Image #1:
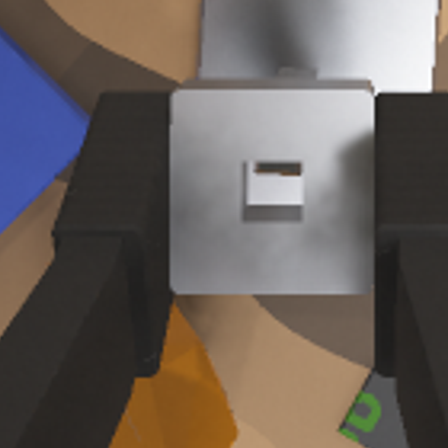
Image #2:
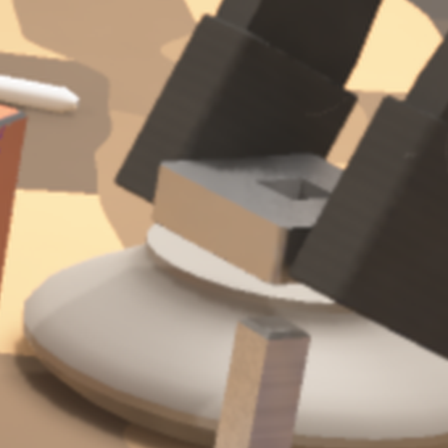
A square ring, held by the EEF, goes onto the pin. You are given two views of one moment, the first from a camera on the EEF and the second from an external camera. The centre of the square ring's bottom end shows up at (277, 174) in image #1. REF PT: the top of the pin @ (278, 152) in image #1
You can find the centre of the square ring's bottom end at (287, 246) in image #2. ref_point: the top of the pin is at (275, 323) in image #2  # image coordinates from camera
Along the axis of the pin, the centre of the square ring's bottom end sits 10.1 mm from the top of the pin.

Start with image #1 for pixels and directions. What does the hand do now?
Roll the square ring 4 degrees clockwise, as seen from its rear end. Shift the square ring 0.7 mm left. Then slide it straight on.

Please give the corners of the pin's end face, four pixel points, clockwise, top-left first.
(261, 132), (298, 134), (295, 172), (258, 170)

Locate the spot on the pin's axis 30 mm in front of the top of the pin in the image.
(257, 222)

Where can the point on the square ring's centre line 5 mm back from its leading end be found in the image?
(273, 186)

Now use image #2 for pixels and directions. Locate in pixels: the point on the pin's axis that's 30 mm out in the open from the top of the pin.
(316, 96)

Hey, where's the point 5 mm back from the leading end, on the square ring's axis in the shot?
(294, 208)

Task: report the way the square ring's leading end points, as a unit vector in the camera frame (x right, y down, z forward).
[-0.12, 0.94, 0.32]

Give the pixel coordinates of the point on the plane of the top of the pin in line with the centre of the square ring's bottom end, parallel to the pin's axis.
(273, 322)

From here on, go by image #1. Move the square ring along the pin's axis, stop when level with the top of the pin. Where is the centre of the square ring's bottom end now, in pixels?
(282, 154)
